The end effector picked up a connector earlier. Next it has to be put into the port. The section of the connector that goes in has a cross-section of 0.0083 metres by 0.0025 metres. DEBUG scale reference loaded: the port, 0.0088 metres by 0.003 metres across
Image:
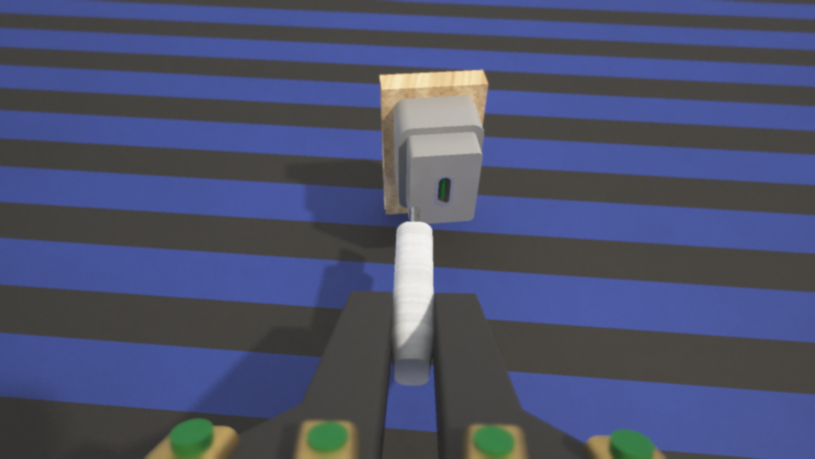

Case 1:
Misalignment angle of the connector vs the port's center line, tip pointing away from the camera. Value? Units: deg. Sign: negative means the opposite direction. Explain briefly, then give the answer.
If it were straight, the connector would be seen about 47° from end-on
It's seen about 42° from end-on
Its back end leans 47 - 42 = 5° closer to the camera, so its tip points farther from the camera
=> 5

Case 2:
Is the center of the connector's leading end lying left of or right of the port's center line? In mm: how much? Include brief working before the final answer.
Tip at [414, 218], port at [444, 191]
Gap along the axis ≈ 4.1 mm
Pushed straight in, it lands at [412, 207]
Its miss has a component of 33.6 px left
Scale that way ≈ 4.03 px/mm
Offset = 33.6 / 4.03 = 8.3 mm
=> 8.3 mm left

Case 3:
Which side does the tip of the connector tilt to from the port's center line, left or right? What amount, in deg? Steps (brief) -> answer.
Tip at [414, 218]
30 mm back along its center line: [412, 316]
If it were straight, that would be at [431, 322]
The difference has a component of 16.5 px left
At about 4.84 px/mm, that's 16.5 / 4.84 = 3.4 mm
Its back end leans asin(3.4 / 30) = 7° that way, so its tip points right
=> 7° right

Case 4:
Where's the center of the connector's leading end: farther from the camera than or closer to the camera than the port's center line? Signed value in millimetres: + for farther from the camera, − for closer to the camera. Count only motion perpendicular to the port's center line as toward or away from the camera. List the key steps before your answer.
Tip at [414, 218], port at [444, 191]
Gap along the axis ≈ 4.1 mm
Pushed straight in, it lands at [412, 207]
Its miss has a component of 9.8 px farther from the camera
Scale that way ≈ 2.85 px/mm
Offset = 9.8 / 2.85 = 3.4 mm
=> 3.4
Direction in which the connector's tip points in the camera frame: [0.02, -0.68, 0.73]
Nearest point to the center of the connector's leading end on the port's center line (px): [446, 202]
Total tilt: 9°
